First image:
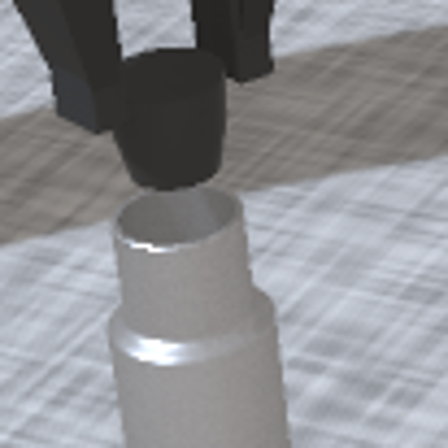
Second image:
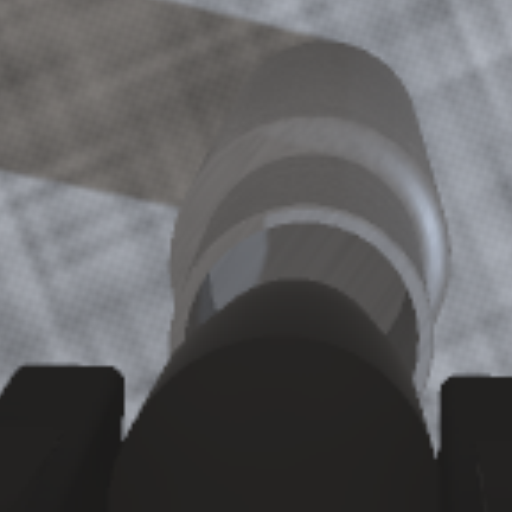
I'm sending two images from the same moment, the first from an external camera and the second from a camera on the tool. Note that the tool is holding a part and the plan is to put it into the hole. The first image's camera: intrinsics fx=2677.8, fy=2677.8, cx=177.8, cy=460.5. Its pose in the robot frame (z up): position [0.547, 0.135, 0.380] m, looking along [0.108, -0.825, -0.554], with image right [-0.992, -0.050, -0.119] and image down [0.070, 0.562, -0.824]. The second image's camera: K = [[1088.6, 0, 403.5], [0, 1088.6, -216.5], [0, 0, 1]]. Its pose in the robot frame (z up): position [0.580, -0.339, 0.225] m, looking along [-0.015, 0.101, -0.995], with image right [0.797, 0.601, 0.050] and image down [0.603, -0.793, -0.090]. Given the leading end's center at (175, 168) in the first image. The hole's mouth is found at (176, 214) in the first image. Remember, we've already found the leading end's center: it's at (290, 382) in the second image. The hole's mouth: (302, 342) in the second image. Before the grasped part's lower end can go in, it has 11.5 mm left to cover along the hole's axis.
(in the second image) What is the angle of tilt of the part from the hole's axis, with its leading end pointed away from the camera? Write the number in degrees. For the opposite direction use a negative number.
0
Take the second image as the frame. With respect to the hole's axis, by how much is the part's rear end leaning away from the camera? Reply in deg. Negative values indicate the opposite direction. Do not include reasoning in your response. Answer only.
0
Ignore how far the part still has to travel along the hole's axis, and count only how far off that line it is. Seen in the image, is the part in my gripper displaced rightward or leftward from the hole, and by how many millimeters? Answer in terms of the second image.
Leftward, 0.7 mm
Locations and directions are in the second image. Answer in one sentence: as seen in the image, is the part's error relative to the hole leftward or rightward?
Its error is leftward.
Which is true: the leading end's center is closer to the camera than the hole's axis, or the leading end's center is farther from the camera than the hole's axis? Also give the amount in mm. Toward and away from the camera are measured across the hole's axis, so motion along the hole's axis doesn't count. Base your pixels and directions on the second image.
closer, 0.7 mm
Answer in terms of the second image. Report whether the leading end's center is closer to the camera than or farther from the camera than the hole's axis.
closer
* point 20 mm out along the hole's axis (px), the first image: (165, 133)
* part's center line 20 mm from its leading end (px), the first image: (163, 85)
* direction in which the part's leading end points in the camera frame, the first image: [0.12, 0.82, 0.55]
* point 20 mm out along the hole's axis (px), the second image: (292, 432)
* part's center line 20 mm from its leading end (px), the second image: (277, 492)
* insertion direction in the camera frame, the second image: [-0.05, 0.09, 0.99]
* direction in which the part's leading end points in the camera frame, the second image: [-0.05, 0.09, 0.99]
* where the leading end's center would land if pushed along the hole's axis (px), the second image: (296, 335)
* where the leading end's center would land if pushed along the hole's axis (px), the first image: (181, 214)
